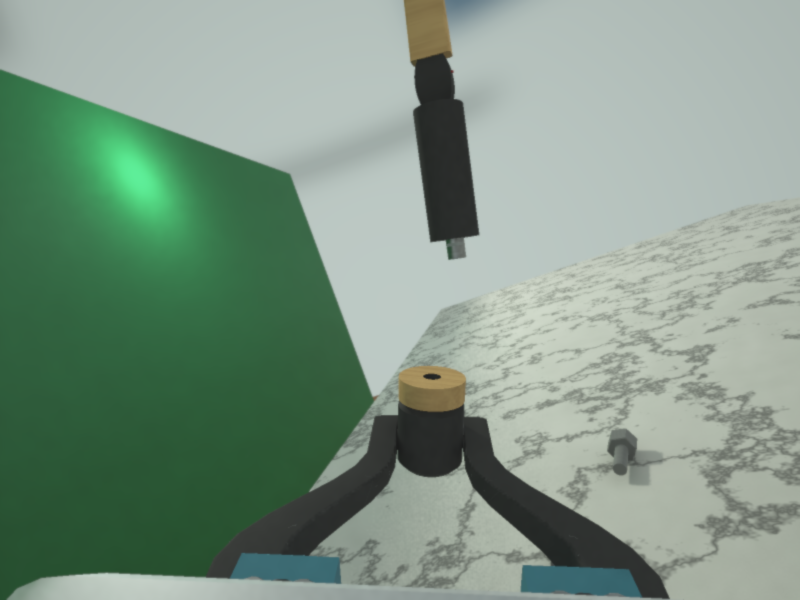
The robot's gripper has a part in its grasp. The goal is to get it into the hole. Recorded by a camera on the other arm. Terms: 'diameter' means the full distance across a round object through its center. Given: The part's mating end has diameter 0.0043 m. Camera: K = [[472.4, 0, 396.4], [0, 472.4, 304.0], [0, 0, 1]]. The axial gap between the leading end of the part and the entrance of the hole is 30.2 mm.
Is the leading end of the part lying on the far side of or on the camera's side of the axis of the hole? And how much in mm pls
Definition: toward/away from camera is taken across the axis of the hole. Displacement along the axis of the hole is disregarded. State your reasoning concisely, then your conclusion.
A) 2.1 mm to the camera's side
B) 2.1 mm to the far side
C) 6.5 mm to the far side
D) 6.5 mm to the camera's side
Leading end at [457, 258], hole at [432, 376]
Gap along the axis ≈ 30.2 mm
Pushed straight in, it lands at [452, 380]
Its miss has a component of 2.9 px towards the camera
Scale that way ≈ 1.38 px/mm
Offset = 2.9 / 1.38 = 2.1 mm
Answer: A
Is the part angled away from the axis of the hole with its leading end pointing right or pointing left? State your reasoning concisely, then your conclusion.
Leading end at [457, 258]
50 mm back along its center line: [428, 37]
If it were straight, that would be at [466, 25]
The difference has a component of 38.0 px left
At about 4.58 px/mm, that's 38.0 / 4.58 = 8.3 mm
Its tail end leans asin(8.3 / 50) = 10° that way, so its leading end points right
Answer: right
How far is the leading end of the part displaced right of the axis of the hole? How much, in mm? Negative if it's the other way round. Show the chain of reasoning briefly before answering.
Leading end at [457, 258], hole at [432, 376]
Gap along the axis ≈ 30.2 mm
Pushed straight in, it lands at [452, 380]
Its miss has a component of 20.2 px right
Scale that way ≈ 4.02 px/mm
Offset = 20.2 / 4.02 = 5.0 mm
Answer: +5.0
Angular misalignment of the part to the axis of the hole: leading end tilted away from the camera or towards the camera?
towards
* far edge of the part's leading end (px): [457, 258]
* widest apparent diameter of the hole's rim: 18 px
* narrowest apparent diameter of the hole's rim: 6 px
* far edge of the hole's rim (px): [432, 373]
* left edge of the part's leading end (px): [448, 259]
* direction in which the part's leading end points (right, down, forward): [0.14, 0.99, 0.10]
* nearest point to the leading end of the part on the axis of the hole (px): [436, 257]
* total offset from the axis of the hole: 5.5 mm
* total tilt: 11 deg
